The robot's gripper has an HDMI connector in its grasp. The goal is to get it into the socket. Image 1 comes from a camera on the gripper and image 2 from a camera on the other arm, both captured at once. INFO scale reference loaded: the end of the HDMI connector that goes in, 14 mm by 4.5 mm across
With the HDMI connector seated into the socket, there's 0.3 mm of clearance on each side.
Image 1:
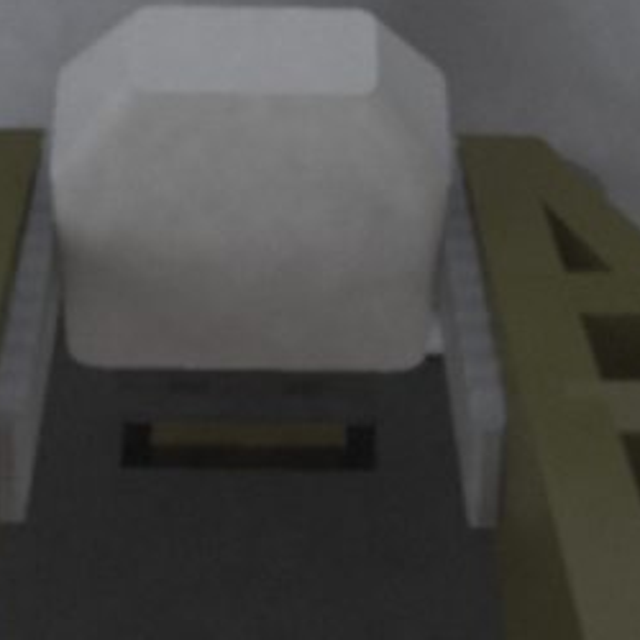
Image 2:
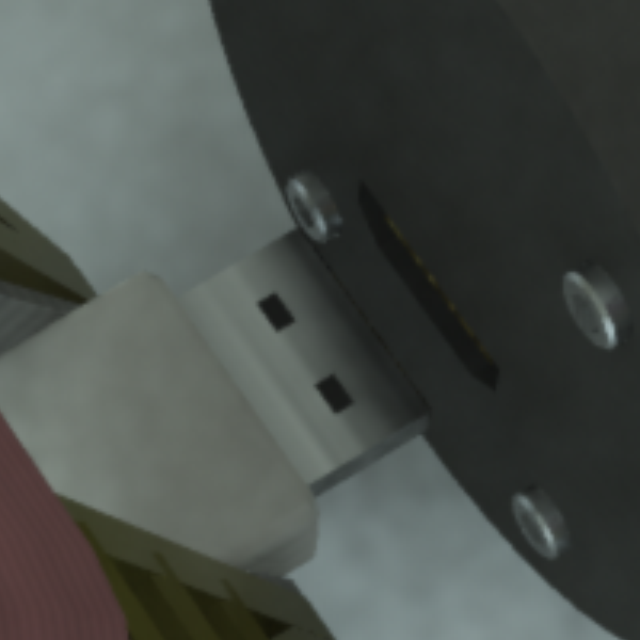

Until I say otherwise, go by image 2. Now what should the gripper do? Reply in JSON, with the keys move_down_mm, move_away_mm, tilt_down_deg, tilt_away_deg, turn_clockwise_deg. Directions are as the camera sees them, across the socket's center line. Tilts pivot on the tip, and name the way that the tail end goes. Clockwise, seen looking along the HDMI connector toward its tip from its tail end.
{"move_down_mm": -0.2, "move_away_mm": 0.0, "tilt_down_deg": 0, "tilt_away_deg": 0, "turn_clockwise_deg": 0}
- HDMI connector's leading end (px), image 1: (246, 387)
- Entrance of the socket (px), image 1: (249, 427)
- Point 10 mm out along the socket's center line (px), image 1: (250, 339)
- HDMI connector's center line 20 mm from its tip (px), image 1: (250, 190)
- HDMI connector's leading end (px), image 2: (365, 332)
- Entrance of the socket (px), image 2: (426, 291)
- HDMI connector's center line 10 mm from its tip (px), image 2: (222, 418)
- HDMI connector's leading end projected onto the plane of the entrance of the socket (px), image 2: (428, 295)
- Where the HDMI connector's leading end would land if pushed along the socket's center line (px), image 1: (245, 425)
